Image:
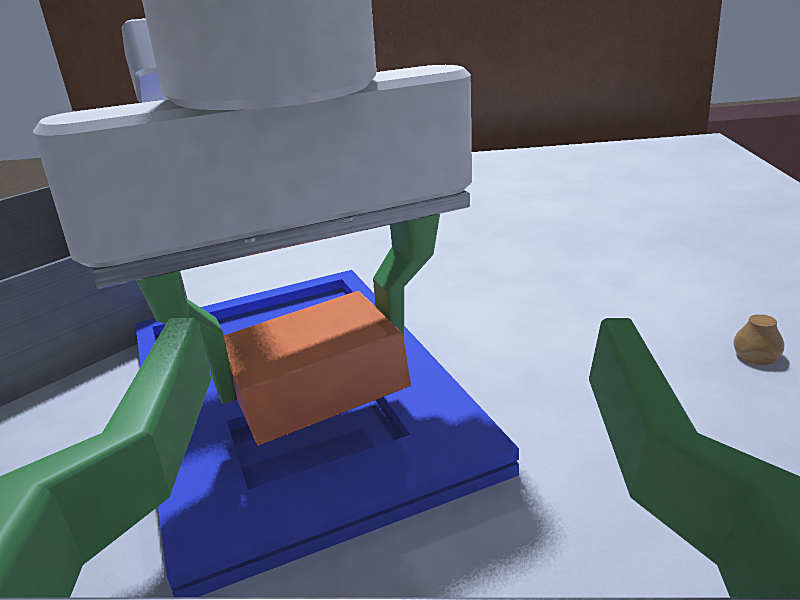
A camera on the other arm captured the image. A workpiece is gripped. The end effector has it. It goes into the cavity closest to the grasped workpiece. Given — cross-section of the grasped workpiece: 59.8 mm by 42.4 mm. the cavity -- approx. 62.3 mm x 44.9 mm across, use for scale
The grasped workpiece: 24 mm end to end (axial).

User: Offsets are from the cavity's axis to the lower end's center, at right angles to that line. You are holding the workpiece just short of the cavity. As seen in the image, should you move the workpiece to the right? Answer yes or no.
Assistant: No
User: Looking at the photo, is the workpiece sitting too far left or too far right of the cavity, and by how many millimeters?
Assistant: Too far right, 4.0 mm
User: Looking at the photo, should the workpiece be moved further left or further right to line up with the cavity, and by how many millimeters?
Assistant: Further left, 4.0 mm
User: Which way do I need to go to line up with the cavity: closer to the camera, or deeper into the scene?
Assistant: Closer to the camera.
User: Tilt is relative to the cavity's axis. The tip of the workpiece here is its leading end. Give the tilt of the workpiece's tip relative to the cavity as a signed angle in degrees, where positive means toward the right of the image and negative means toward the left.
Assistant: +3°
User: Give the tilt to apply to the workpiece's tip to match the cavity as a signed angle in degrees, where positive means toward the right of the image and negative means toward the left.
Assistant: -3°
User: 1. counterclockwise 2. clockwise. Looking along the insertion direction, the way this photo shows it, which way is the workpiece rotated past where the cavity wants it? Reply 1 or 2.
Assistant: 1
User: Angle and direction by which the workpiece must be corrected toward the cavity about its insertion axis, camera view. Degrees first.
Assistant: 2° clockwise
